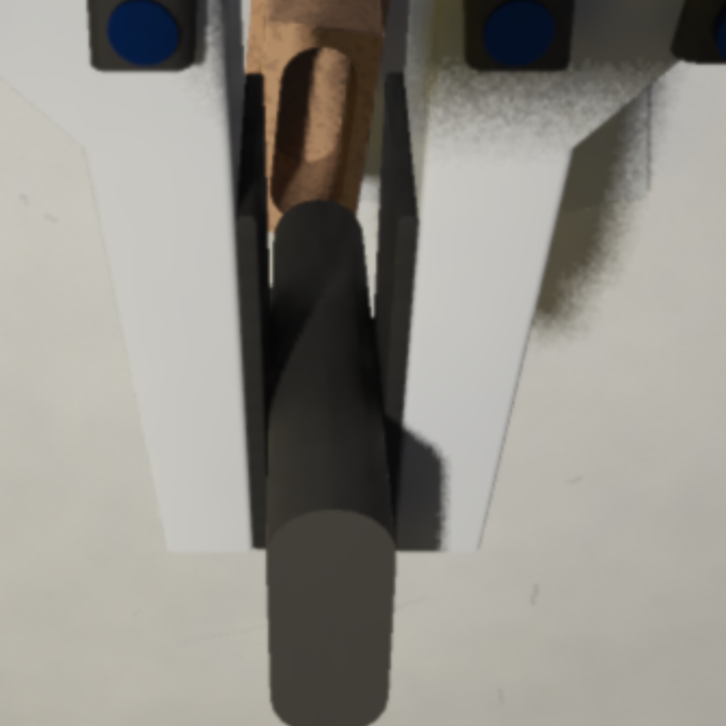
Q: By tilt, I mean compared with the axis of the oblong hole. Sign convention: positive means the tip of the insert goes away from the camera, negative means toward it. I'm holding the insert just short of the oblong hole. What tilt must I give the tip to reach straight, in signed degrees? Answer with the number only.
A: -5
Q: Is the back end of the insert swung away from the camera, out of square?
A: No
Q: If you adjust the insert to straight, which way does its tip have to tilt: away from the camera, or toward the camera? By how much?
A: Toward the camera, 5 degrees
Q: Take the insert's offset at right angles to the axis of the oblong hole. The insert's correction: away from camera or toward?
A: Toward the camera.
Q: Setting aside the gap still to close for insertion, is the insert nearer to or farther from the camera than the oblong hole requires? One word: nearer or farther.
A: farther
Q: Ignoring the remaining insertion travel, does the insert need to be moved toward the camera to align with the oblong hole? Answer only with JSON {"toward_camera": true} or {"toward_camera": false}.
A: {"toward_camera": true}
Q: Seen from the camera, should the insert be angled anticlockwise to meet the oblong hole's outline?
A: No
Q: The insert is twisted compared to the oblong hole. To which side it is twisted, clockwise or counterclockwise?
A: Counterclockwise
